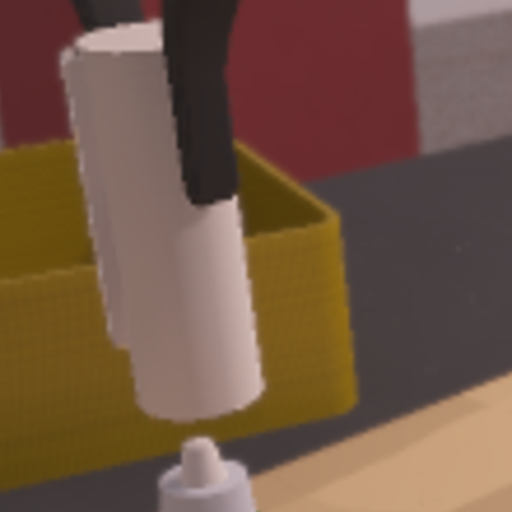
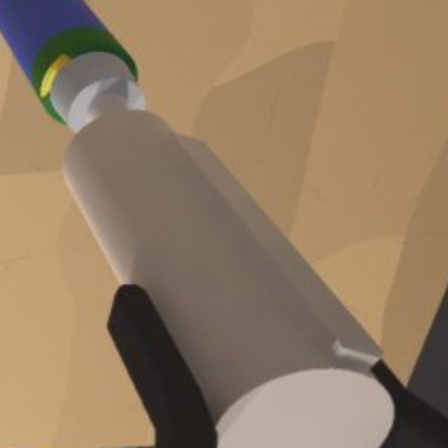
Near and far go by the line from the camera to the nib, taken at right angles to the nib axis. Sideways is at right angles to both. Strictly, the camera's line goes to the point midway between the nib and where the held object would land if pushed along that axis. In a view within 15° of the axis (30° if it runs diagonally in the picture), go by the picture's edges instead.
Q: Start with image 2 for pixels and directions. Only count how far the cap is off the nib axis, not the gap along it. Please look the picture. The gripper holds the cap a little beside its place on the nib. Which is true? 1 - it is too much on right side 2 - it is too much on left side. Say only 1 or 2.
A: 2
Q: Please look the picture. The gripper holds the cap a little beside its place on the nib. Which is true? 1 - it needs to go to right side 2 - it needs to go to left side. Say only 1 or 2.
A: 1
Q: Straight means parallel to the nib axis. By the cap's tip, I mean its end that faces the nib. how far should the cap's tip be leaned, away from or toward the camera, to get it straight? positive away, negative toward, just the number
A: -2°
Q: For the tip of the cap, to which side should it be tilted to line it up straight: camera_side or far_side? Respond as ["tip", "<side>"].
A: ["tip", "camera_side"]
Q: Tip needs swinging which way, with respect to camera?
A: Toward the camera.
